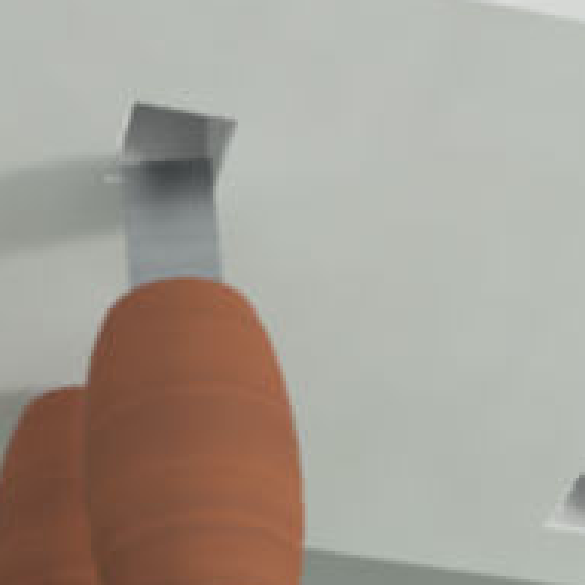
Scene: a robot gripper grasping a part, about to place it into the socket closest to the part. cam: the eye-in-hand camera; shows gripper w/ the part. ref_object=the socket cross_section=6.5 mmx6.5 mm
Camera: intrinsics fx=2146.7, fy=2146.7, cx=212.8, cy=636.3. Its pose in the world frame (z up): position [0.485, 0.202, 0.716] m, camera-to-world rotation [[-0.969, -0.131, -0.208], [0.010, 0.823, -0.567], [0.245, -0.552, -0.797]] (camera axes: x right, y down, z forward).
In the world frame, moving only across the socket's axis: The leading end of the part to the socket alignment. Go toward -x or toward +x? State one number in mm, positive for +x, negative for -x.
0
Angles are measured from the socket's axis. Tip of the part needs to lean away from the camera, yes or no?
Yes
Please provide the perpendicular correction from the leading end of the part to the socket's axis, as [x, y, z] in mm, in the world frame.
[0.3, 0.0, 2.7]
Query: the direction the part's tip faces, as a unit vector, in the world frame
[0.09, -0.99, 0.08]
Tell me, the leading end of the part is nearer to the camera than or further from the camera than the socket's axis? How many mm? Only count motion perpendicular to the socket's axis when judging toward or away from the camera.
3 mm further
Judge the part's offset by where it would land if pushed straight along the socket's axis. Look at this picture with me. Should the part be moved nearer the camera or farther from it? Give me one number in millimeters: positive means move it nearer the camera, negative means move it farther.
+3 mm
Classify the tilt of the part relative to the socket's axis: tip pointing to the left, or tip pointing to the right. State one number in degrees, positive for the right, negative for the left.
-4
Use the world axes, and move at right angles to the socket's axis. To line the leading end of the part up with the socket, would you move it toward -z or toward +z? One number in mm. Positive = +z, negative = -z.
3
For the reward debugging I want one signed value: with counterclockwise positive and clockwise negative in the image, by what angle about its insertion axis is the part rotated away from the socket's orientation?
15°
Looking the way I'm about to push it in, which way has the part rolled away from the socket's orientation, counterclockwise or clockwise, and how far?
Counterclockwise, 15°.
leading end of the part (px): [166, 189]
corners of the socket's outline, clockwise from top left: [133, 104], [233, 122], [208, 195], [112, 178]
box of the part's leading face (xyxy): [119, 155, 212, 221]
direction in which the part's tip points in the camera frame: [-0.08, -0.87, 0.48]
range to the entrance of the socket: 14.2 cm
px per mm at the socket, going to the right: 15.5
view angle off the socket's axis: 43°
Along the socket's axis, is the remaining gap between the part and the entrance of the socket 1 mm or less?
yes
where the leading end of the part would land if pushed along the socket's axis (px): [166, 182]
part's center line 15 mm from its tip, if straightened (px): [166, 361]
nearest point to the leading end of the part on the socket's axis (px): [171, 157]
